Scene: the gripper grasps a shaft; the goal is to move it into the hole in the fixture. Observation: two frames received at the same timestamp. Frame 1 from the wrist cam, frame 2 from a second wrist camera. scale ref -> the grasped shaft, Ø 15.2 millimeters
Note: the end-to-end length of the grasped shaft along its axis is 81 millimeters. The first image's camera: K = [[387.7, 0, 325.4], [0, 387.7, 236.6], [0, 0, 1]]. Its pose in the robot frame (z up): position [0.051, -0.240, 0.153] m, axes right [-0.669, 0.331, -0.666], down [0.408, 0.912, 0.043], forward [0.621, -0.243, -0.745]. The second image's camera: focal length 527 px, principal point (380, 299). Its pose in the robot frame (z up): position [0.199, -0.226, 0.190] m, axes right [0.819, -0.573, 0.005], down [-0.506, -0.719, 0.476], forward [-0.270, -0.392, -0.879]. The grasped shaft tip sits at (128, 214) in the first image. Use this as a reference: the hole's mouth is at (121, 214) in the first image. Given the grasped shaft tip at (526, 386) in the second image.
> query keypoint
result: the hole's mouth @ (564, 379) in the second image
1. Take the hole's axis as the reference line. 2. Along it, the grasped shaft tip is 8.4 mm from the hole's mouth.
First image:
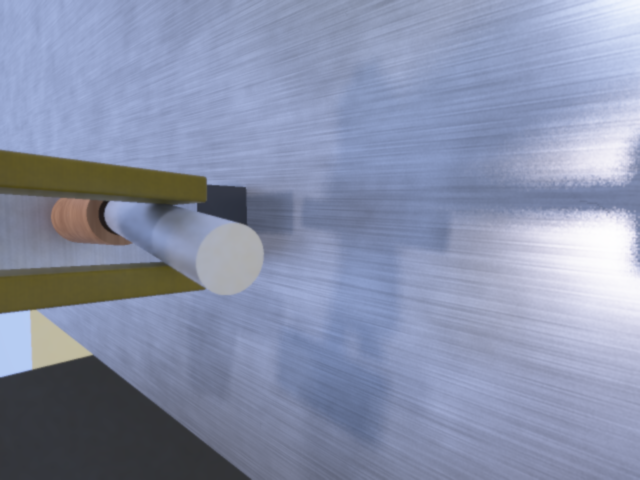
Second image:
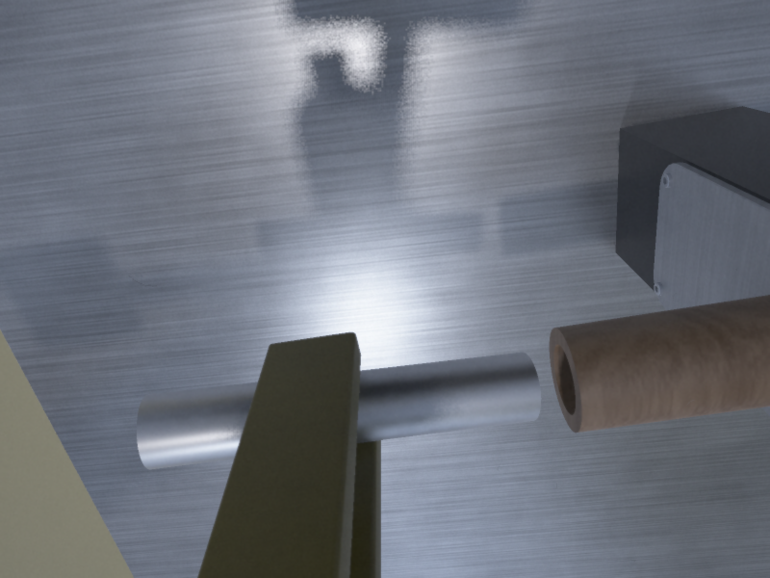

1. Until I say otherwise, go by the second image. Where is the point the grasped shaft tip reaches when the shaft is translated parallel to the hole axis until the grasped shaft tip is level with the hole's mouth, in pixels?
(565, 380)
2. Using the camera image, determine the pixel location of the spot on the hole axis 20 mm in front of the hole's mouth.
(474, 392)
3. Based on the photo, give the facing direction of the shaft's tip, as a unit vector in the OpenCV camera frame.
[0.99, -0.10, 0.11]
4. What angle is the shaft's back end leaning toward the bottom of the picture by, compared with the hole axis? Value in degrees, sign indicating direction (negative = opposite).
-1
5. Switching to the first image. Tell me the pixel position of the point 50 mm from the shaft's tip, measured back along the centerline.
(177, 235)
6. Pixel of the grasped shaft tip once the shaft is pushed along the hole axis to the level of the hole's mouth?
(119, 215)
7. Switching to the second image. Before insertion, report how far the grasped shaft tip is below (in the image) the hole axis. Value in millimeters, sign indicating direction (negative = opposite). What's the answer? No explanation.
+0.3
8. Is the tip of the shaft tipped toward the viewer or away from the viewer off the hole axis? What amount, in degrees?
away, 11°
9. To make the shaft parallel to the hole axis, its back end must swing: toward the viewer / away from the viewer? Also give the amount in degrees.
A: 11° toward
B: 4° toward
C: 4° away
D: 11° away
D
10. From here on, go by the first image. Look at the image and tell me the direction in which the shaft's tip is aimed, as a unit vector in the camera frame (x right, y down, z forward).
[-0.65, -0.16, 0.75]
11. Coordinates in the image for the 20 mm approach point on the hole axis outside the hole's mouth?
(144, 213)
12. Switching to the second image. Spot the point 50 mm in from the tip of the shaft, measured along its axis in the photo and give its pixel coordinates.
(302, 413)
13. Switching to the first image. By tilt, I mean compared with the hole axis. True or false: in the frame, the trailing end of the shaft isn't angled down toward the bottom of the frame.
False
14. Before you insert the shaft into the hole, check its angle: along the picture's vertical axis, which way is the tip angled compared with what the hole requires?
Up
